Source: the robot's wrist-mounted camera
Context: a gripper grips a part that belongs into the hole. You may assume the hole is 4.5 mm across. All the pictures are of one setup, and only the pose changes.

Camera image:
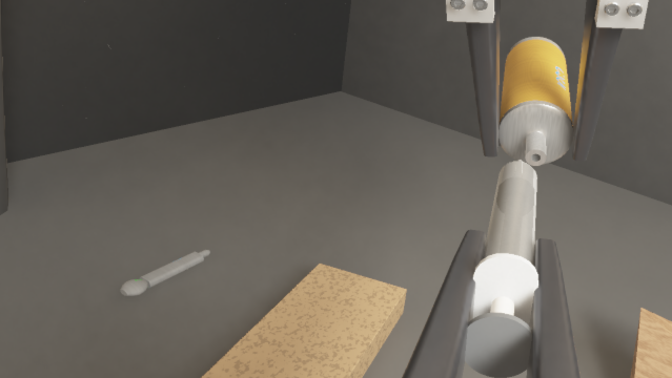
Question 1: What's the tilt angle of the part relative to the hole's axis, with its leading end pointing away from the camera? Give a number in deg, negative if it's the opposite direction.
13
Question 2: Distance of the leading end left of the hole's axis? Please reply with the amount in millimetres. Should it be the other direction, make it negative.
7.4
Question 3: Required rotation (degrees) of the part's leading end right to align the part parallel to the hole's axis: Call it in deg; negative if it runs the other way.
-2
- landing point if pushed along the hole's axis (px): (519, 158)

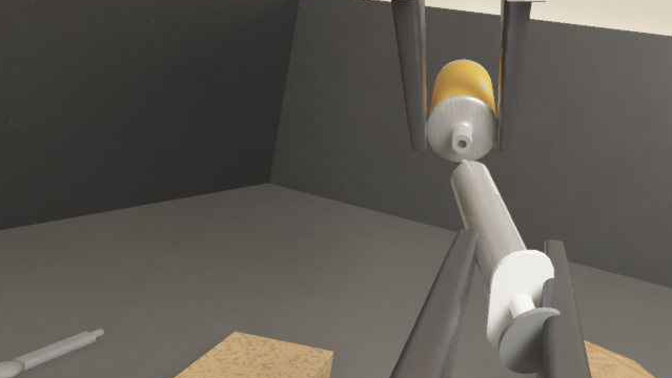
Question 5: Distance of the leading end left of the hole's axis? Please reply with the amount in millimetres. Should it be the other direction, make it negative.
-1.0
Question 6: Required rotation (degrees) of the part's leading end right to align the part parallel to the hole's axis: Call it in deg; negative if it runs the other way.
11
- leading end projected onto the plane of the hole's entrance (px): (463, 146)

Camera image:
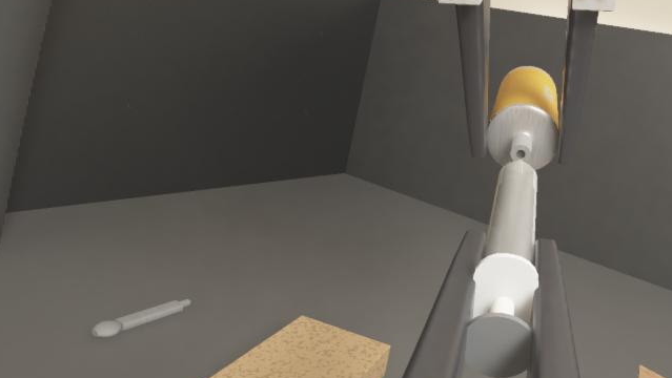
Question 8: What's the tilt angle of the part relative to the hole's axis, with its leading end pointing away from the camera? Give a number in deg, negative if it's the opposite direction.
0
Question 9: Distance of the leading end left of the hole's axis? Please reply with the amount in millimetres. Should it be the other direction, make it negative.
0.0
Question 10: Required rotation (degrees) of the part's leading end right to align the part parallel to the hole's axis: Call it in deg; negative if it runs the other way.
0
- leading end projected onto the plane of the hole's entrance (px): (520, 154)

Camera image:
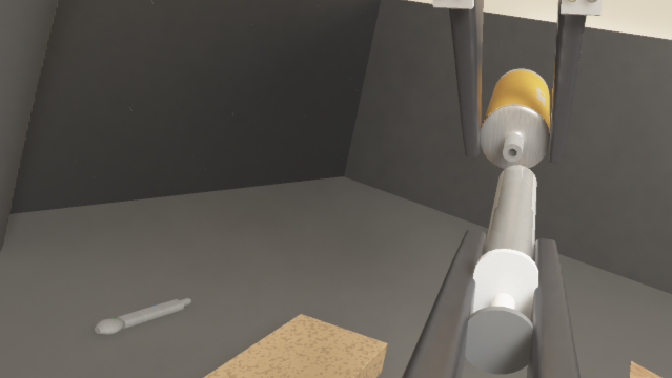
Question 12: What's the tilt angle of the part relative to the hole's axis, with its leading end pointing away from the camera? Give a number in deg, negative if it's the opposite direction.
2
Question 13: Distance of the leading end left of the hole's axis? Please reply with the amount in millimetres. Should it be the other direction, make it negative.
-4.2
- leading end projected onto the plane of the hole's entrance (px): (521, 152)

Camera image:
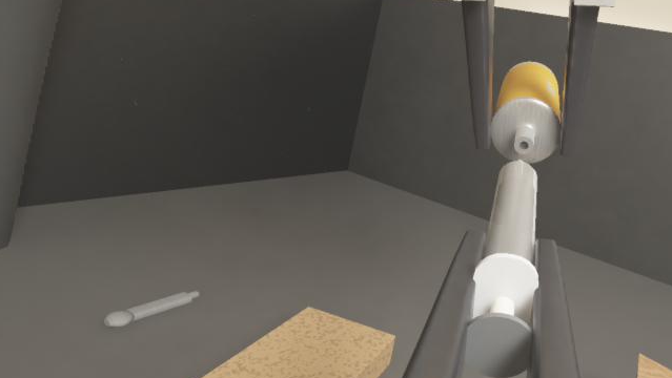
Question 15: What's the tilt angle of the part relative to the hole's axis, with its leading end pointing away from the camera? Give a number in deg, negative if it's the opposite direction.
0
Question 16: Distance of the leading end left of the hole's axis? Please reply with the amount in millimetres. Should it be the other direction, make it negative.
1.1
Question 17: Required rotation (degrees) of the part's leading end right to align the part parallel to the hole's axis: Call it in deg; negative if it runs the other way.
0
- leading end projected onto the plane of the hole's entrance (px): (521, 146)

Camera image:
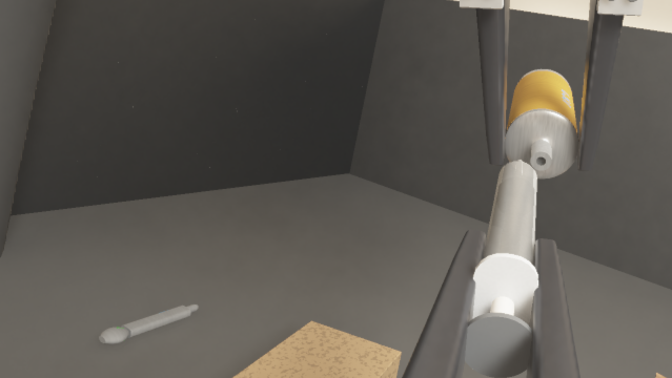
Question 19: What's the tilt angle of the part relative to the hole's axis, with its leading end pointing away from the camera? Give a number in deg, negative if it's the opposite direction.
0
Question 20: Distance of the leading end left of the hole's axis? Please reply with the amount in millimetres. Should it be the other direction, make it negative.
9.8
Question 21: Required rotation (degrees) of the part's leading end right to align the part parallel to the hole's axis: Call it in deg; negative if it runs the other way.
0
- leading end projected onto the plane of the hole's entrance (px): (520, 159)

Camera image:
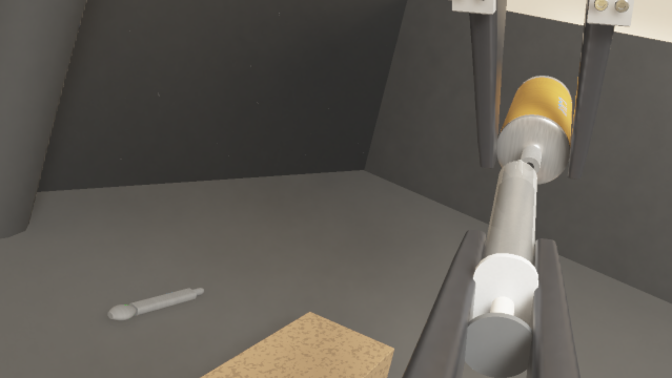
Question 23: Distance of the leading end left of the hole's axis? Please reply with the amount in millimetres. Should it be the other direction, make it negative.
4.8
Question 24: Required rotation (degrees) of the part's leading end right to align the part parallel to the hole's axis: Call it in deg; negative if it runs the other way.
4
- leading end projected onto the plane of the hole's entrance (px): (520, 158)

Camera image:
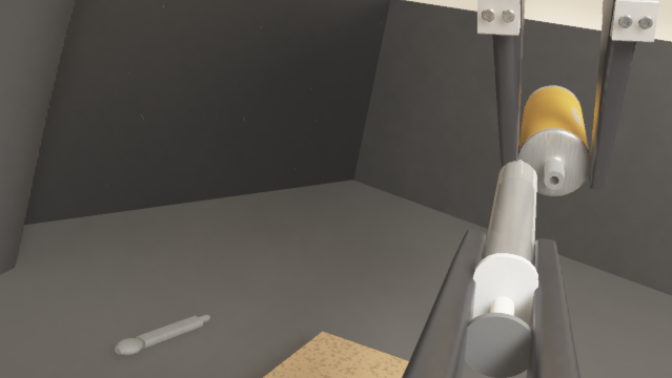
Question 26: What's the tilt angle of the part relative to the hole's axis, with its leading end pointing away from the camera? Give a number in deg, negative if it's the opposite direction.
0
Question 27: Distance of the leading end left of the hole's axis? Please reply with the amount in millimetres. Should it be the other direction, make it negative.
16.5
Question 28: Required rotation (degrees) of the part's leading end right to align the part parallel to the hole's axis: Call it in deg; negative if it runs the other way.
0
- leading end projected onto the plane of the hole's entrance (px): (520, 156)
